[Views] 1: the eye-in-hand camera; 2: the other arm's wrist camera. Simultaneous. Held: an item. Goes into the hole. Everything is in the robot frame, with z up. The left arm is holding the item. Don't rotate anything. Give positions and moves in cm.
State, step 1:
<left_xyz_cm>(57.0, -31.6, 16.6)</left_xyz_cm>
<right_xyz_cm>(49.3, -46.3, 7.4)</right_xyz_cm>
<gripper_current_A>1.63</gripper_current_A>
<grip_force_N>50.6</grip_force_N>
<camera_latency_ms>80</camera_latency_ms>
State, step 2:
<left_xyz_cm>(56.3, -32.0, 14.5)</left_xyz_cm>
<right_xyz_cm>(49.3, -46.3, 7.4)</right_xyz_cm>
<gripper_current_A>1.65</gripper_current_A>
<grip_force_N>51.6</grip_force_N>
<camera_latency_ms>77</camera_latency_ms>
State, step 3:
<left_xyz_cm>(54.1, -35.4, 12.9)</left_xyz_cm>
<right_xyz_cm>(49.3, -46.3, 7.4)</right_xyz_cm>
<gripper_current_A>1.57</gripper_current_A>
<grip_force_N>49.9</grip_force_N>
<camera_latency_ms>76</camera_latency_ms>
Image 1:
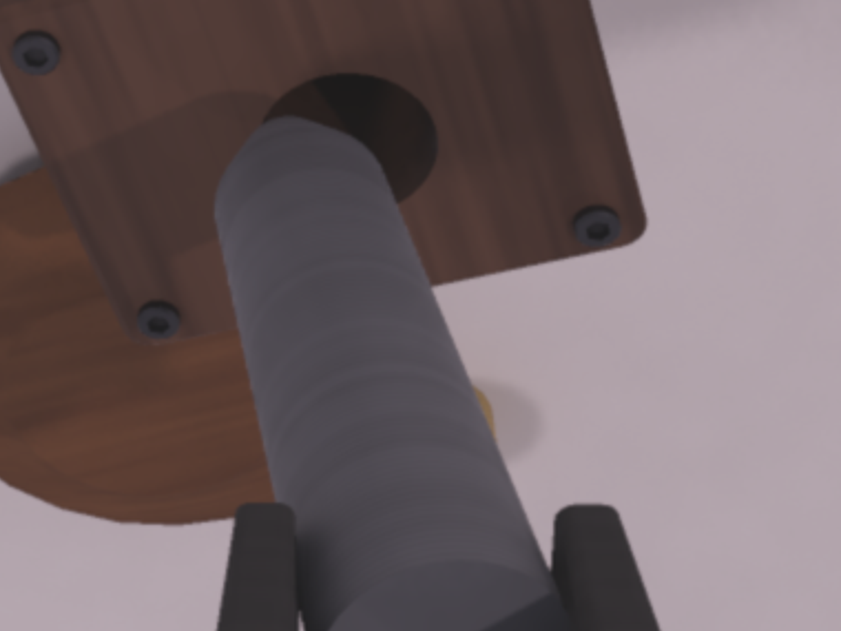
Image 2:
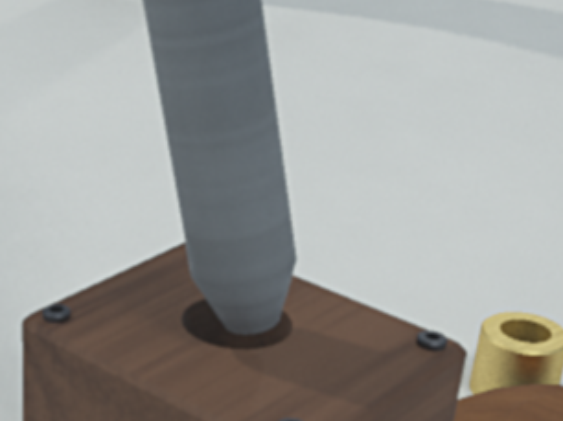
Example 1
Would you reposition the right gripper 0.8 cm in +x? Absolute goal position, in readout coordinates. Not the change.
(50.1, -46.3, 7.4)
